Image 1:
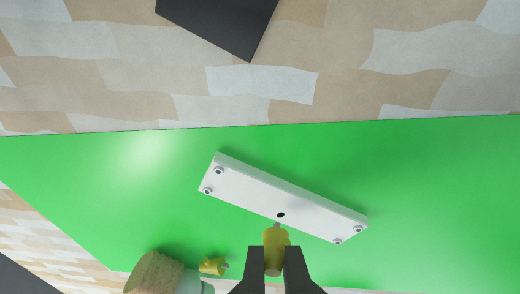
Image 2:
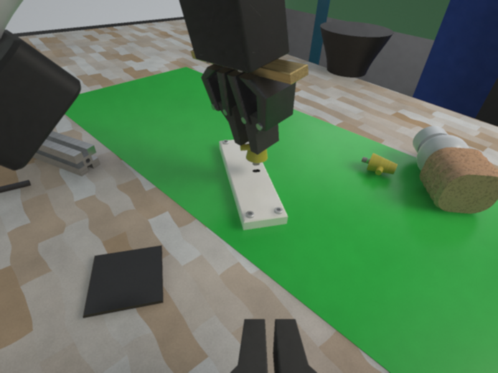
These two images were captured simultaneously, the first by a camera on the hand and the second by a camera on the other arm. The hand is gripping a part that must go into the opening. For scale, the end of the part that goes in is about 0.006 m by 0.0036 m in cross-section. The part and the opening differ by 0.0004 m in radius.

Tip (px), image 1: (276, 224)
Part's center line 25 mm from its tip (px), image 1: (273, 265)
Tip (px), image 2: (256, 164)
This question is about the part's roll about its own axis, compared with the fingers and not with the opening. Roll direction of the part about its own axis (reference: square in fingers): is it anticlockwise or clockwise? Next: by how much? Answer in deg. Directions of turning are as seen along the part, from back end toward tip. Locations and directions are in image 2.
Unclear from this view: somewhere between 45° clockwise and 12° clockwise. I'd look again from closer, or from another side.
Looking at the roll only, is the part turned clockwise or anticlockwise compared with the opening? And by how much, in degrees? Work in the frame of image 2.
Can't tell exactly from this view: probably between 16° clockwise and 17° anticlockwise. A closer look or another angle would help.
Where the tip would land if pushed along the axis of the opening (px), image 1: (277, 212)
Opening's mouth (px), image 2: (256, 170)
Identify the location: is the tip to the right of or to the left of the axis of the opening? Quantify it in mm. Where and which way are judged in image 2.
Left, 0.5 mm
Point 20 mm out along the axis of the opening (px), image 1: (279, 243)
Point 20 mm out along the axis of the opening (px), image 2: (257, 150)
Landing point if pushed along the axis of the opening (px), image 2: (255, 173)
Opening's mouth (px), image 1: (280, 215)
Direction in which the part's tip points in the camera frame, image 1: [0.14, -0.62, 0.78]
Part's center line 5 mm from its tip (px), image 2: (256, 159)
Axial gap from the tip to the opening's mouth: 9.2 mm
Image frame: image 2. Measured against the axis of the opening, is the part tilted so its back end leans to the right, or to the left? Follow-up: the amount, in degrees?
Right, 1°
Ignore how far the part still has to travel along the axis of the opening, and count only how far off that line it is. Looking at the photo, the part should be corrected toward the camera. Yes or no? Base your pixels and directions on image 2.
No
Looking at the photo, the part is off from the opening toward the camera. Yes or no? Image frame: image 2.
Yes
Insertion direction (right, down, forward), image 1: [0.11, -0.63, 0.77]
